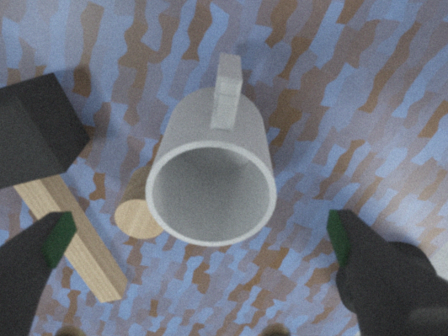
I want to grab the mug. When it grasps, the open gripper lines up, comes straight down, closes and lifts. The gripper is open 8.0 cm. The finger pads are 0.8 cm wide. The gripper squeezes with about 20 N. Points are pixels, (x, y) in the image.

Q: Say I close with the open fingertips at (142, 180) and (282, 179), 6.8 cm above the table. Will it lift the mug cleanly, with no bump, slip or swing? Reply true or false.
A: true
